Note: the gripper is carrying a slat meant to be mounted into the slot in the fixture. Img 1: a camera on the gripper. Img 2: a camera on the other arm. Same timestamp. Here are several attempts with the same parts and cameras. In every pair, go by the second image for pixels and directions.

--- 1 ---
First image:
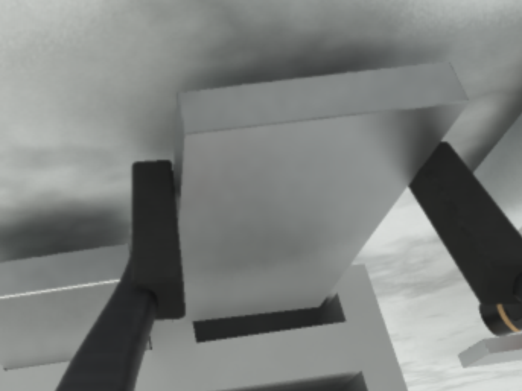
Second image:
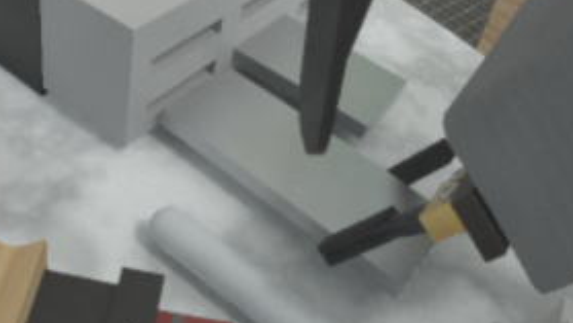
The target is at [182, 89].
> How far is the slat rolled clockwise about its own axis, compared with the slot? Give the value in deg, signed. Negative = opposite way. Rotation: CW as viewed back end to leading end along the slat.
1
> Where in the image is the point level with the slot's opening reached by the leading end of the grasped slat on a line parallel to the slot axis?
[190, 91]

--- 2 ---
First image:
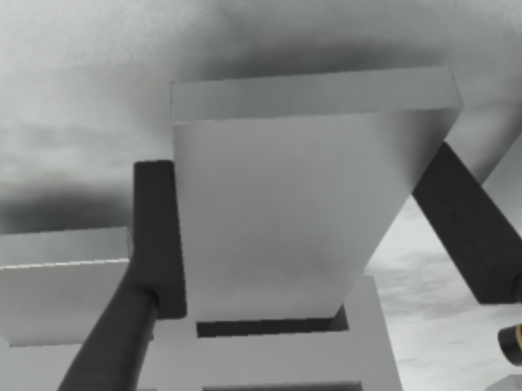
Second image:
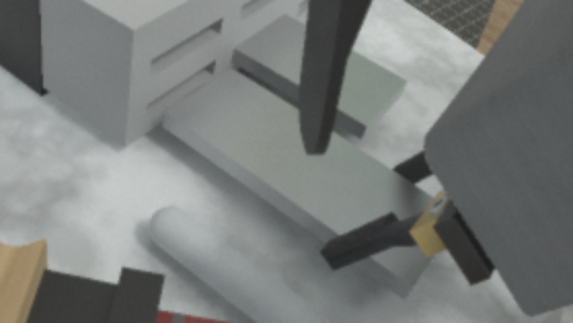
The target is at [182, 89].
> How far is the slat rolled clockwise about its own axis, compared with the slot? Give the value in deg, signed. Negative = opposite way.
1
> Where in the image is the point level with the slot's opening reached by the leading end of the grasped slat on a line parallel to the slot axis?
[187, 89]

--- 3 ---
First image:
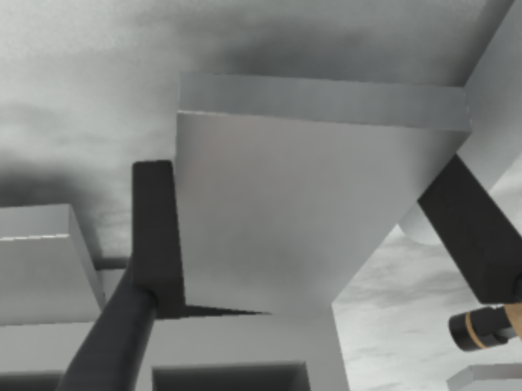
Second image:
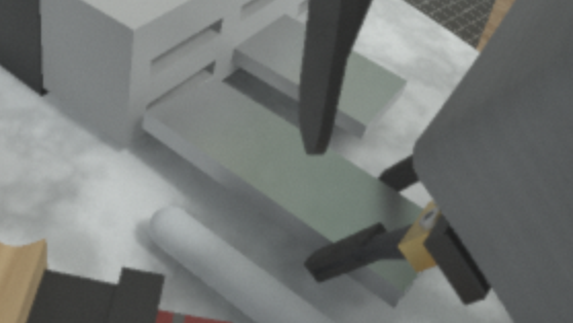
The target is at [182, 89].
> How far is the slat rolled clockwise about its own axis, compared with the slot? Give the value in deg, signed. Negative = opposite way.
8
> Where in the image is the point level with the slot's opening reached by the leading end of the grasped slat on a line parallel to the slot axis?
[171, 95]
